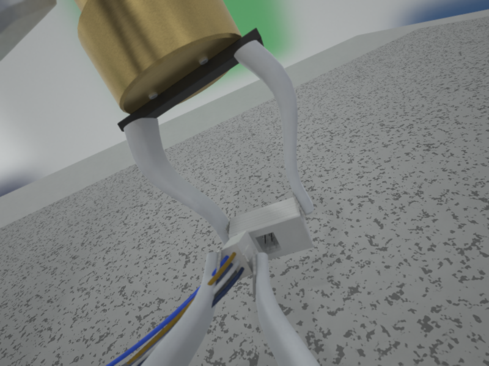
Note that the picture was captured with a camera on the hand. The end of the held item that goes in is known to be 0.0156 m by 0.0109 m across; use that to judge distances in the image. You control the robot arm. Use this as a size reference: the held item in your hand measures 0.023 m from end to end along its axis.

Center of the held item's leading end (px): (245, 245)
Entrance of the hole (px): (268, 244)
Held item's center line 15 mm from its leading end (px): (238, 256)
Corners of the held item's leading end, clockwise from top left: (230, 237), (246, 230), (259, 253), (243, 260)
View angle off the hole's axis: 45 degrees
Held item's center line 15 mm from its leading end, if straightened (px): (244, 266)
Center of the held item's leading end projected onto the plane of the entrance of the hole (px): (245, 239)
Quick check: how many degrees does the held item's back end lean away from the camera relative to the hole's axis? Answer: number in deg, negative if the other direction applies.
-24
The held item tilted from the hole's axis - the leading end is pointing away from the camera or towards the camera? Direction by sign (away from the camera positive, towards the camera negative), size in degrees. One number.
24
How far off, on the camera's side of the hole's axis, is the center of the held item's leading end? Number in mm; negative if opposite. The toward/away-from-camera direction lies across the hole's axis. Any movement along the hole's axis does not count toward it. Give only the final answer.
4.2
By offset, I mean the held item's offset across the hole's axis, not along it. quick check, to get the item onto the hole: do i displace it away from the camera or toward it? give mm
away from the camera, 4.2 mm
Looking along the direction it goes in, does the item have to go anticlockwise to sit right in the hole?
No
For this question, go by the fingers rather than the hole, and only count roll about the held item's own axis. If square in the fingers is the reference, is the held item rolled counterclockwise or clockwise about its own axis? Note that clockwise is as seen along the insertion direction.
Counterclockwise
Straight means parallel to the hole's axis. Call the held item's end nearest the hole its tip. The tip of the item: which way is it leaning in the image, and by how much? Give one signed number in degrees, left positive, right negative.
-11°
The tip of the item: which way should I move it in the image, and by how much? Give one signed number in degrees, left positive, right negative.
11°
